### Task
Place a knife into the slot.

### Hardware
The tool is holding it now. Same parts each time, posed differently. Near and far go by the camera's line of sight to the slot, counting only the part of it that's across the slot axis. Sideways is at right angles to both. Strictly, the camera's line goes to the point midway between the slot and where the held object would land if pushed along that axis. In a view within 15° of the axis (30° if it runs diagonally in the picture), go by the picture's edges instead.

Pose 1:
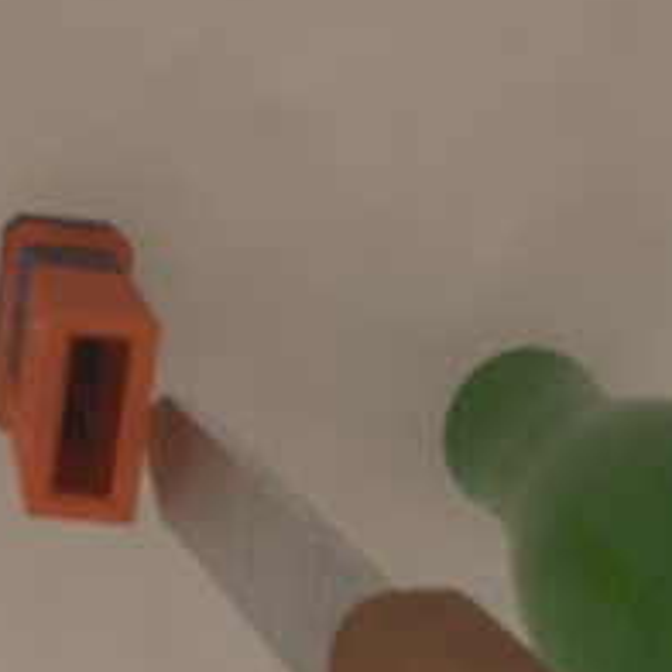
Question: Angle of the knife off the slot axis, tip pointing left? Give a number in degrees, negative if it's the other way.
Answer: +7
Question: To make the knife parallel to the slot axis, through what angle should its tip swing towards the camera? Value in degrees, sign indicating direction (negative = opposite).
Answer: -4
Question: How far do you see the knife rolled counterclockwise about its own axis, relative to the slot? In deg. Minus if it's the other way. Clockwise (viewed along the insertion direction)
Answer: +6

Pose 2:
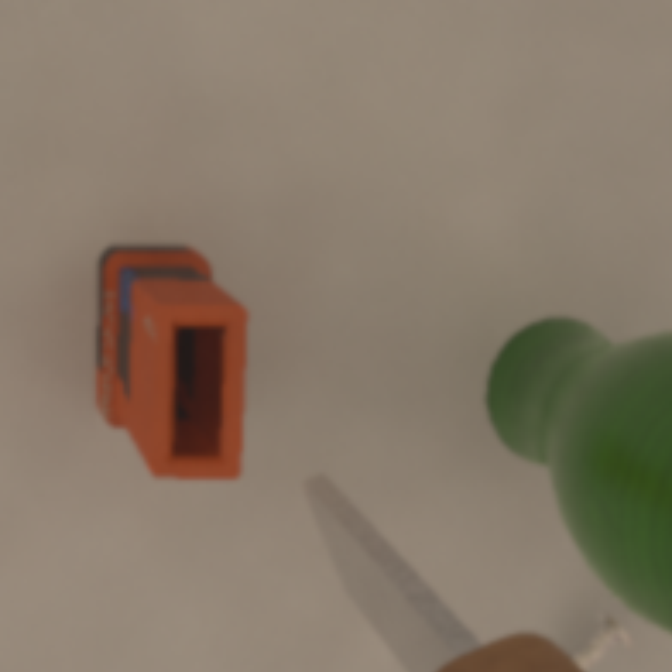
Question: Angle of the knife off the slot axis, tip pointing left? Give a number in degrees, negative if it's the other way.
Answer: 0
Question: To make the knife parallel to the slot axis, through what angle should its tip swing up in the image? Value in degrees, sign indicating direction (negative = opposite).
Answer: 0
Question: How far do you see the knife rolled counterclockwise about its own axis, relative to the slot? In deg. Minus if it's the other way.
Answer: +24

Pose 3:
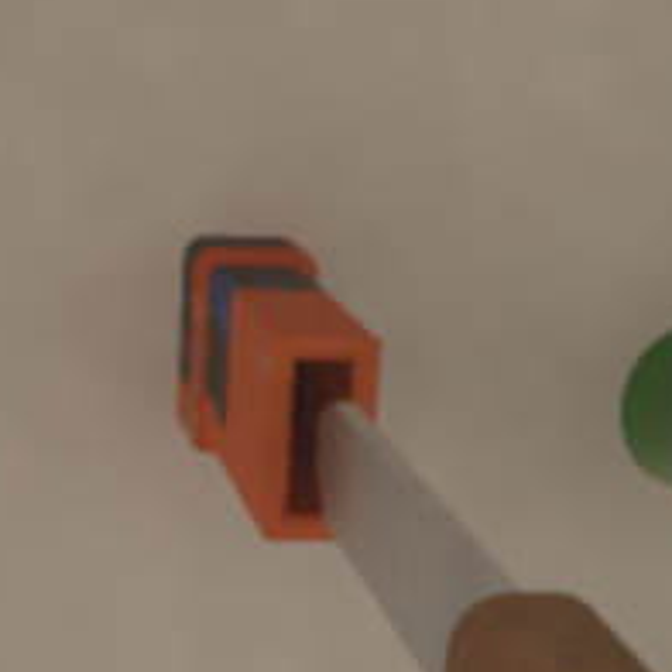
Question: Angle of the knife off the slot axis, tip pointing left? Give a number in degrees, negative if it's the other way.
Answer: 0
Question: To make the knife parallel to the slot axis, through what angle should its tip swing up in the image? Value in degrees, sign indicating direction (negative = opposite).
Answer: 0
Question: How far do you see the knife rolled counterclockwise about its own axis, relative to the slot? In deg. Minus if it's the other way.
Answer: 0

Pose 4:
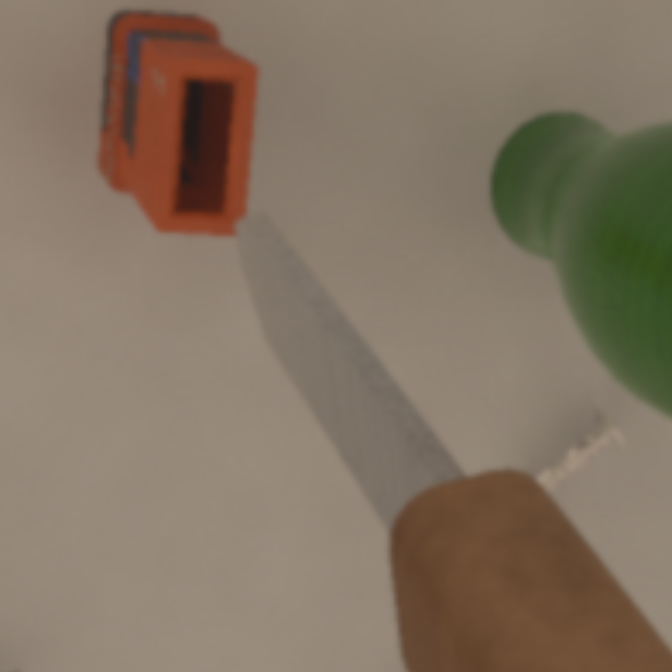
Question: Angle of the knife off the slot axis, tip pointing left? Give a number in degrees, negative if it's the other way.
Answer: +4
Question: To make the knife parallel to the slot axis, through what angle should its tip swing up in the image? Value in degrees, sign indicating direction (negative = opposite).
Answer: -8
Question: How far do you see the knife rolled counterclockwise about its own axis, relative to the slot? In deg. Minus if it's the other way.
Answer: +17

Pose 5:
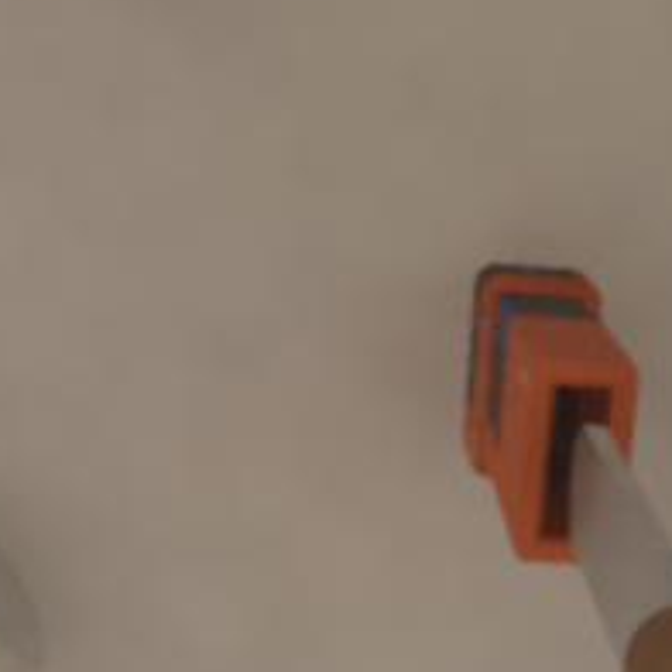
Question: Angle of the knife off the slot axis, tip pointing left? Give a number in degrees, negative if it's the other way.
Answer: 0
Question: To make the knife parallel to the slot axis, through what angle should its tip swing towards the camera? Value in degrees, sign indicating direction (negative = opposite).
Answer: 0
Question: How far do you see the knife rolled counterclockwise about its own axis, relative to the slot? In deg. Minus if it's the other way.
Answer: 0

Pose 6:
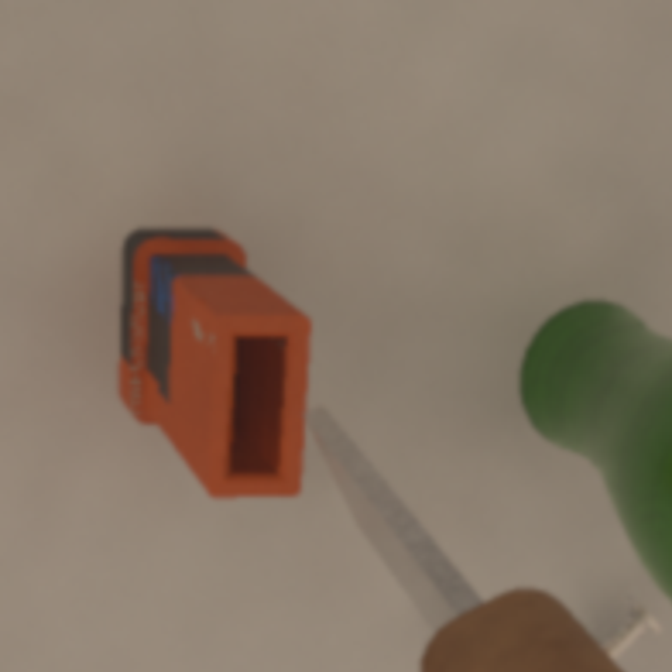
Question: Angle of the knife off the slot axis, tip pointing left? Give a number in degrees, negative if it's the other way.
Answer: -4
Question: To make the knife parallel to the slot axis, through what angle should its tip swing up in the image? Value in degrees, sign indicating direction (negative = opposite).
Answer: 0
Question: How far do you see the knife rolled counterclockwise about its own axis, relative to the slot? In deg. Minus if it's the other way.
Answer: +29

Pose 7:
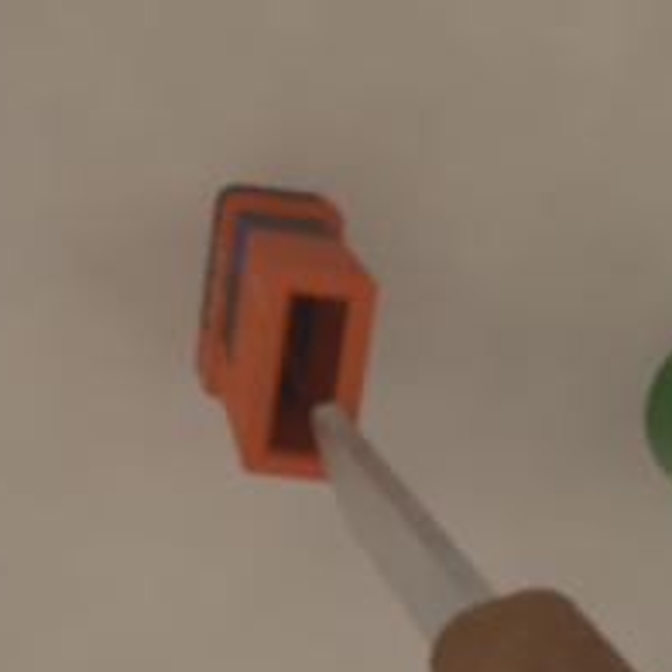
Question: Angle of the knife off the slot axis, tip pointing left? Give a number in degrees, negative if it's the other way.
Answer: +4
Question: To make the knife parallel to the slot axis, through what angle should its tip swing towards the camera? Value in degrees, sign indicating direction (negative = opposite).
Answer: -3
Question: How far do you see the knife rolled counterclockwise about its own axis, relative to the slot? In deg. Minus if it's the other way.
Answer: +24

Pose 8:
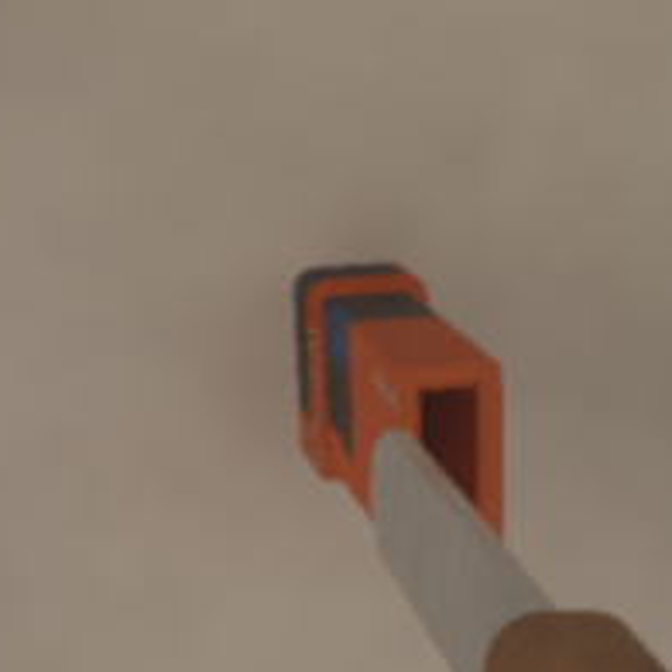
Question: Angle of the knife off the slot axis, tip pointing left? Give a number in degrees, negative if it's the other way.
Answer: -1
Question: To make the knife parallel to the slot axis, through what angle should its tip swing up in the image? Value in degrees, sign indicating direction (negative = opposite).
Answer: +1
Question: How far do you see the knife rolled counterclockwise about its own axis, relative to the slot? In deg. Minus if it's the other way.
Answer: -6
